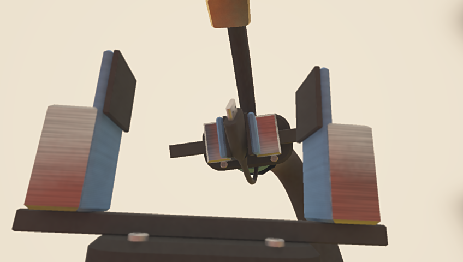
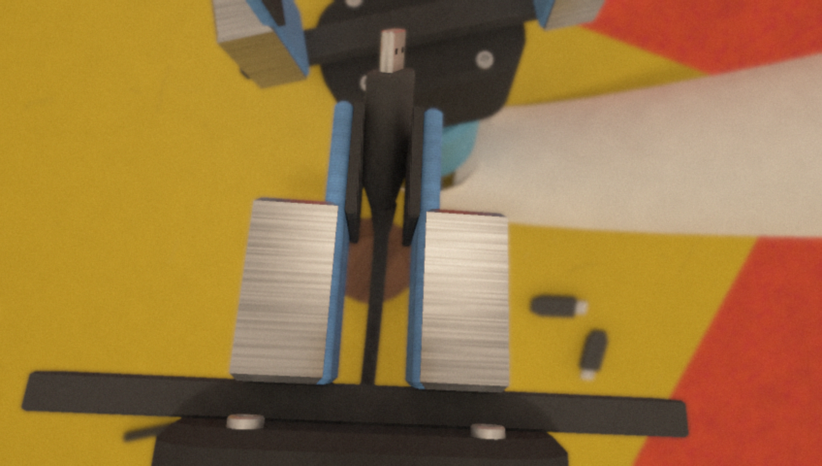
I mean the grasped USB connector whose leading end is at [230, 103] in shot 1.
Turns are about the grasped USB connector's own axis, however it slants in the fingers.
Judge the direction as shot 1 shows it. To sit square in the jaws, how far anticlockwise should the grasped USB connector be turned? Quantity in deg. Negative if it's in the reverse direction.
18

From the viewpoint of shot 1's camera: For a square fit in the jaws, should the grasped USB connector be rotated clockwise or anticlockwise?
Anticlockwise

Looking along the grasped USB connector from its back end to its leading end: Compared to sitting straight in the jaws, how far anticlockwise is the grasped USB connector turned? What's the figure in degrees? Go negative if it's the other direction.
18
